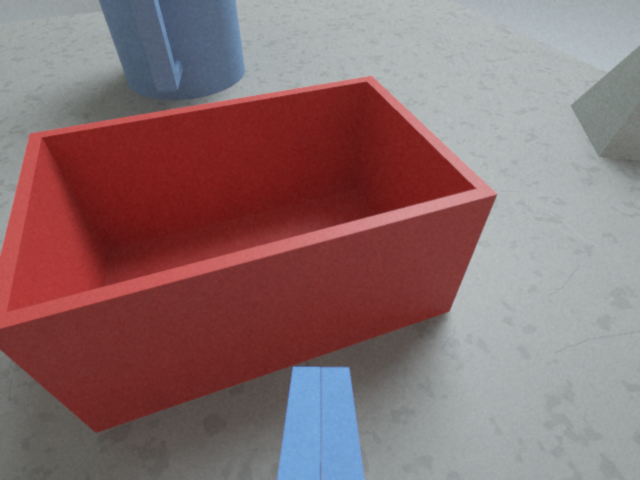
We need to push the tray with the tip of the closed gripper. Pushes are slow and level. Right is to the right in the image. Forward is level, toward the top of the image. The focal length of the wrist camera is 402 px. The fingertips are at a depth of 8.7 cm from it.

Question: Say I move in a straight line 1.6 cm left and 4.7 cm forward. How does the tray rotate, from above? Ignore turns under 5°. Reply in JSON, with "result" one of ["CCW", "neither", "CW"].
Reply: {"result": "neither"}

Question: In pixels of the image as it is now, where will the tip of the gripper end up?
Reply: [266, 243]

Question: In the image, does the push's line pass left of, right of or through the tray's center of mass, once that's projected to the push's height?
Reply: Through it

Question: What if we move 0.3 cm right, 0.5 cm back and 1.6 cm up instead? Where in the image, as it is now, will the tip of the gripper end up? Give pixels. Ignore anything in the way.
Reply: [338, 392]
